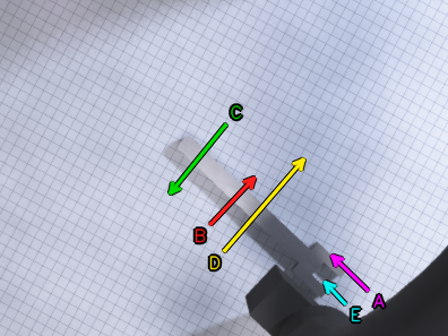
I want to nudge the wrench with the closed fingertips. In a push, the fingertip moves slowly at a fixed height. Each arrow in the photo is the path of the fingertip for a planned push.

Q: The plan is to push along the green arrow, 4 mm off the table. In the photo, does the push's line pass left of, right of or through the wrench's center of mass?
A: Left of it

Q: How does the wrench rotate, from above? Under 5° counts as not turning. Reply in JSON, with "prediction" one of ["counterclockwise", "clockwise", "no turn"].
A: {"prediction": "counterclockwise"}
